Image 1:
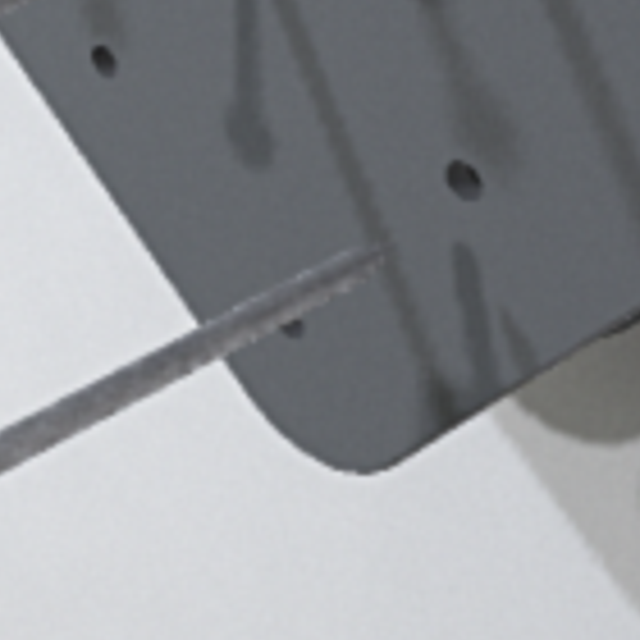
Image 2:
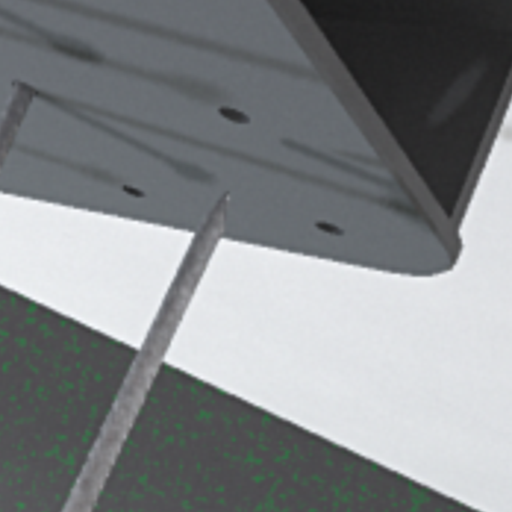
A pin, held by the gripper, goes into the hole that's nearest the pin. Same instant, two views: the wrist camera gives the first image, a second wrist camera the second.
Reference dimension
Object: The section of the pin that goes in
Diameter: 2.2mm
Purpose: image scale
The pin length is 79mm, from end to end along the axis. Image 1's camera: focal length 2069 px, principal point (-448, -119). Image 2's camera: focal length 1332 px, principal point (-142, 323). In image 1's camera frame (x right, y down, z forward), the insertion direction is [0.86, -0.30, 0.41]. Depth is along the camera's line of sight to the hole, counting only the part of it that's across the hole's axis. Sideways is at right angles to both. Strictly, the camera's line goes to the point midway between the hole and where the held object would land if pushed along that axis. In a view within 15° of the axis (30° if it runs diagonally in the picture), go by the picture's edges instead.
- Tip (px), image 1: (392, 246)
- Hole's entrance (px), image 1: (463, 181)
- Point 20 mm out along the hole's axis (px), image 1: (248, 293)
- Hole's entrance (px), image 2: (234, 115)
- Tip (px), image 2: (227, 192)
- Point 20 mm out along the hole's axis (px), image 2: (148, 315)
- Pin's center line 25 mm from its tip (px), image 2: (111, 438)
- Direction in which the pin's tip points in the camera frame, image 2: [0.45, -0.87, 0.18]
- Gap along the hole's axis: 6.6 mm
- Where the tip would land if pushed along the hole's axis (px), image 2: (255, 127)
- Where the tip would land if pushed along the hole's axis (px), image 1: (460, 210)
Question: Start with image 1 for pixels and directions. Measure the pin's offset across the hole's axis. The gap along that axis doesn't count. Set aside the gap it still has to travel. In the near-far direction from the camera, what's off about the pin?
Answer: It's too far from the camera.
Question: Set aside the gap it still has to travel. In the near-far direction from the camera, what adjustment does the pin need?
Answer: Move it nearer the camera.
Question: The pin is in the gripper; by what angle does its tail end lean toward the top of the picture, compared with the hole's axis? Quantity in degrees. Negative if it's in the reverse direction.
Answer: 0
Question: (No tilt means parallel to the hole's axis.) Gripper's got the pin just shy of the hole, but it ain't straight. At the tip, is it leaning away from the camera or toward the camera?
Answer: Away
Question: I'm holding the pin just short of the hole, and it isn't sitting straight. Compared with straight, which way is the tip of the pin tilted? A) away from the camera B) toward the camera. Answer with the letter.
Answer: A
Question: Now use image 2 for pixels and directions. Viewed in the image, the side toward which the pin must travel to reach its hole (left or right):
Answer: Left
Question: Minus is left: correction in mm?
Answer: -2.2 mm
